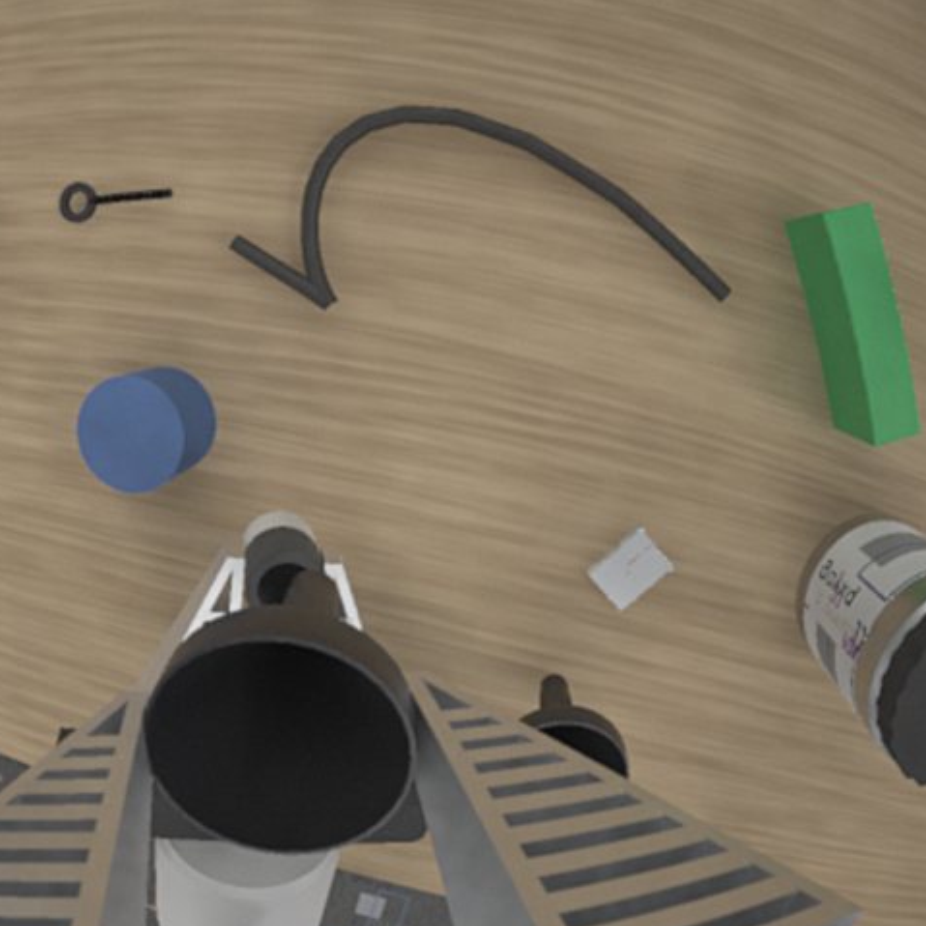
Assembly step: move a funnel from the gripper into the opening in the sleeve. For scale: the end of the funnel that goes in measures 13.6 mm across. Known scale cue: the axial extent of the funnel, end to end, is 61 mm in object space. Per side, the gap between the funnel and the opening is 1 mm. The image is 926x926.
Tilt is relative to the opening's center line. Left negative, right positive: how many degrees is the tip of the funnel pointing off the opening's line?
12°
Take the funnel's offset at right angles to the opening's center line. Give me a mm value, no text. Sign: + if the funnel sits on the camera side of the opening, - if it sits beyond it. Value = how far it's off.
6.8
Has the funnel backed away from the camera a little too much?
No
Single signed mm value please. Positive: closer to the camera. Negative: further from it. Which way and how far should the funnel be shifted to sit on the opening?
-6.8
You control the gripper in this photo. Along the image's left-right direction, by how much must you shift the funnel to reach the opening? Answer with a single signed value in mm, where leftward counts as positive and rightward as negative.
+6.2 mm
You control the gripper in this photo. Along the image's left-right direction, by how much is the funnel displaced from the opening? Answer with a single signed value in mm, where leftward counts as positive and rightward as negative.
-6.2 mm
